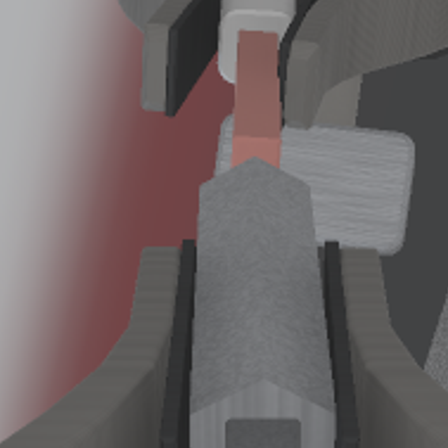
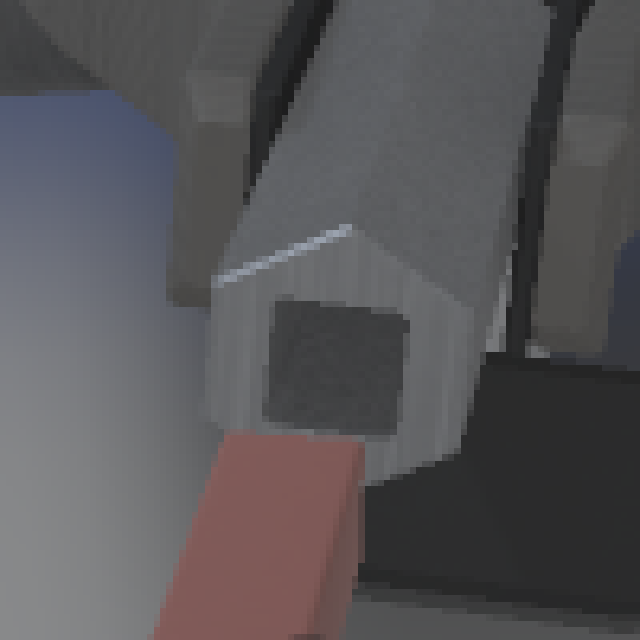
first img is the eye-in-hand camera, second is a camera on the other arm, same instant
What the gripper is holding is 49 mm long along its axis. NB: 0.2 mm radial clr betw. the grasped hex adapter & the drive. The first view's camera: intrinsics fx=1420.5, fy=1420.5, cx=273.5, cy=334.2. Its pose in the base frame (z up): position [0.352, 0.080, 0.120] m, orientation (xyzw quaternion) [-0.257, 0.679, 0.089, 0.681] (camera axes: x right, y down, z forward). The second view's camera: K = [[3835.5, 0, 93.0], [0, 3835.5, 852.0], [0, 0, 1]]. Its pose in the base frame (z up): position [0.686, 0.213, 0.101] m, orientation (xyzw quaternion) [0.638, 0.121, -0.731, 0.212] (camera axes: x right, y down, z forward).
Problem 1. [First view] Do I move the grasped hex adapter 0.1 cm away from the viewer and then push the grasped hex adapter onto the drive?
Not yet. Roll the grasped hex adapter 3.7° clockwise, as seen from its back end. Then make that move, and guide it straight on.
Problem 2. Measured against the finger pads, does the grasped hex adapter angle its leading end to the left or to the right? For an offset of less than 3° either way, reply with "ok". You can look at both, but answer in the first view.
ok
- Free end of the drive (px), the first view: [255, 161]
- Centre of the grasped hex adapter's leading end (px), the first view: [254, 212]
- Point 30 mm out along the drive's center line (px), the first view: [254, 262]
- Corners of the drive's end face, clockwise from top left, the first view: [236, 140], [277, 143], [274, 181], [234, 179]
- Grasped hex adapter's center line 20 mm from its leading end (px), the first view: [257, 292]
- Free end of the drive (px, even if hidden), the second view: [292, 497]
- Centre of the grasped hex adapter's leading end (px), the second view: [335, 369]
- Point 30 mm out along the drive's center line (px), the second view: [362, 271]
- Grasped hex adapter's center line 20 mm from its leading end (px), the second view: [384, 229]
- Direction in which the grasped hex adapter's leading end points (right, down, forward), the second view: [-0.19, 0.48, -0.86]
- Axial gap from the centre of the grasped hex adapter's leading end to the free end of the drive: 1.8 cm
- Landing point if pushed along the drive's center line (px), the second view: [289, 516]
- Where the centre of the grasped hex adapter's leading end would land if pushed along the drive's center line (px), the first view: [255, 154]
